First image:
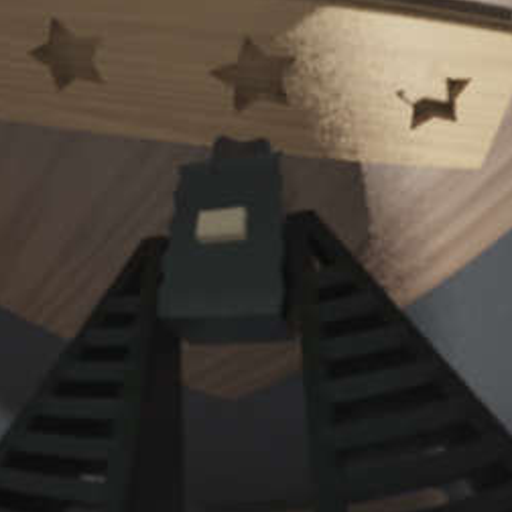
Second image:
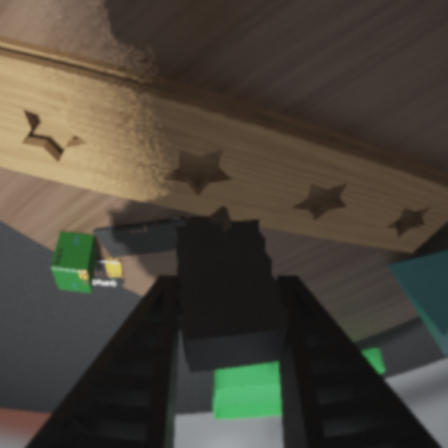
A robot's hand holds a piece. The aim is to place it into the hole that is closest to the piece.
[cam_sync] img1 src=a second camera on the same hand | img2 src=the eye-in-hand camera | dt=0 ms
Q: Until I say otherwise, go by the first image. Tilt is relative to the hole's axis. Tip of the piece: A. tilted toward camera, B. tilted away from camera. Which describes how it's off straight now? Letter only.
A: A
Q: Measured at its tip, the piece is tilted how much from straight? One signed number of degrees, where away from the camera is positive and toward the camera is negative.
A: -11°
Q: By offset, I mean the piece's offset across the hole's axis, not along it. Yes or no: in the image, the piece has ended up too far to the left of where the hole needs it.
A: Yes
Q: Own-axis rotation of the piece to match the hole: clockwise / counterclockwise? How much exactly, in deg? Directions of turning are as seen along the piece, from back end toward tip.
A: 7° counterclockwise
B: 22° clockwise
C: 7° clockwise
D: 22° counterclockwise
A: B
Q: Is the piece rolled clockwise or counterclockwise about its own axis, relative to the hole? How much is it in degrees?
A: 22° counterclockwise
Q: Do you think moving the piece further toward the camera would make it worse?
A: No
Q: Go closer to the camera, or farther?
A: Closer.
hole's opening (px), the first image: (255, 77)
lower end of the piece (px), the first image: (241, 155)
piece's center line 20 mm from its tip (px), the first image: (236, 239)
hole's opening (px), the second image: (198, 171)
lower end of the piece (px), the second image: (214, 226)
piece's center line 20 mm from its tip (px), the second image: (224, 285)
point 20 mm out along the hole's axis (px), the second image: (200, 222)
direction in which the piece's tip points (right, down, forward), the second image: [-0.10, -0.53, 0.84]
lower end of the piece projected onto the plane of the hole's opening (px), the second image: (211, 162)
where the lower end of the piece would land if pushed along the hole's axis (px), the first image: (244, 93)
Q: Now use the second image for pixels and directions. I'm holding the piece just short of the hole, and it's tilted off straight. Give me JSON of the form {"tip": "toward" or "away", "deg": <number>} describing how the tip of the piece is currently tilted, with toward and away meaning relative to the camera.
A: {"tip": "away", "deg": 11}
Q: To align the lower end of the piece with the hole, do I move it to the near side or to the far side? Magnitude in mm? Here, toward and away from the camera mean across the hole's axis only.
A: 3.7 mm to the far side
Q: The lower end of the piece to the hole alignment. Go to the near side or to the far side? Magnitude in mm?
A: 3.7 mm to the far side
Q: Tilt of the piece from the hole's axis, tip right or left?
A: left
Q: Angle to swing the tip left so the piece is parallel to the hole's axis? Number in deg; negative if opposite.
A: -4
